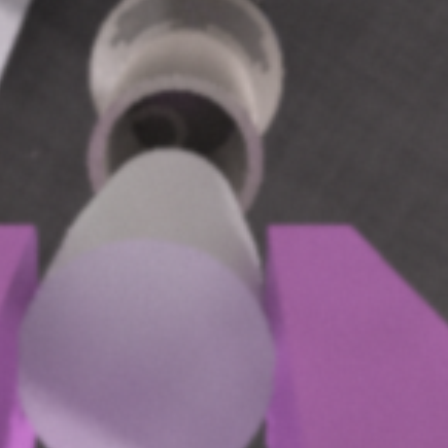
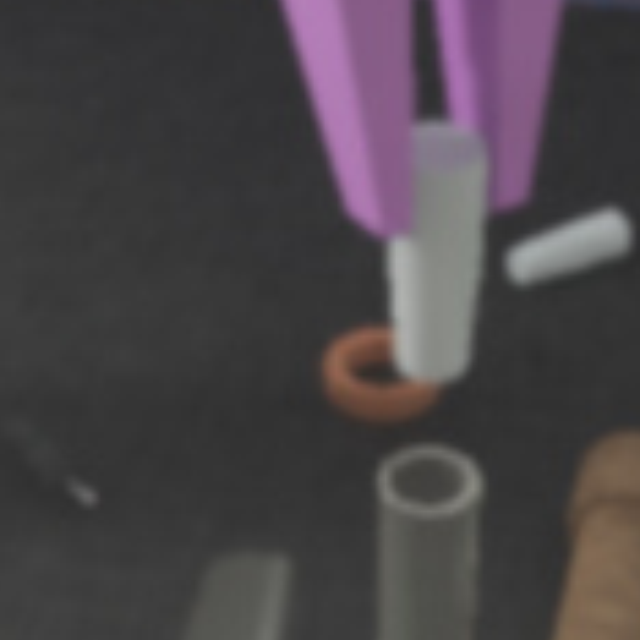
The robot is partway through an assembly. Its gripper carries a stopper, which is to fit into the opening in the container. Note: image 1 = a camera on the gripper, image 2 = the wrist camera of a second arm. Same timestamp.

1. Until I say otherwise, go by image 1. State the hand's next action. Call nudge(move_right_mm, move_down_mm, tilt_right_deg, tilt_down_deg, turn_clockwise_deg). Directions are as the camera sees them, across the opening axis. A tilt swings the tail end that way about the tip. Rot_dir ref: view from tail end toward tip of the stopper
nudge(0.0, 0.1, 0, 0, 0)

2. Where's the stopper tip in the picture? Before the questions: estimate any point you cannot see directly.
(168, 216)

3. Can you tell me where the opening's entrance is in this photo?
(175, 161)

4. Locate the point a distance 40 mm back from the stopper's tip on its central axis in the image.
(148, 347)

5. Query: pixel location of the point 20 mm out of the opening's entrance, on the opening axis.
(170, 198)

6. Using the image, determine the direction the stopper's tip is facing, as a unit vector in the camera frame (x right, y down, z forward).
[0.01, -0.14, 0.99]

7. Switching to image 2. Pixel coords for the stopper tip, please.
(432, 361)

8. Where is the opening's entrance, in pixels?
(428, 480)

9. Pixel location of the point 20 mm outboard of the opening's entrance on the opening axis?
(430, 397)

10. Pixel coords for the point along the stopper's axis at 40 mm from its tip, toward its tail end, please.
(438, 168)

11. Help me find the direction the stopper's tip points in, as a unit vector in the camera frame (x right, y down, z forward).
[-0.02, 0.88, 0.48]

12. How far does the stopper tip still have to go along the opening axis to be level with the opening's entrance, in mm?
28.3 mm

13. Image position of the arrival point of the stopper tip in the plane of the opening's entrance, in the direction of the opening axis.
(429, 480)

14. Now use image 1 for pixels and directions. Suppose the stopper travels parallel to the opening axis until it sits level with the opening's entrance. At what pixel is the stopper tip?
(175, 160)

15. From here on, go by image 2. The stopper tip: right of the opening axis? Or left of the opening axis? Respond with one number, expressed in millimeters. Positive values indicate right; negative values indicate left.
0.0
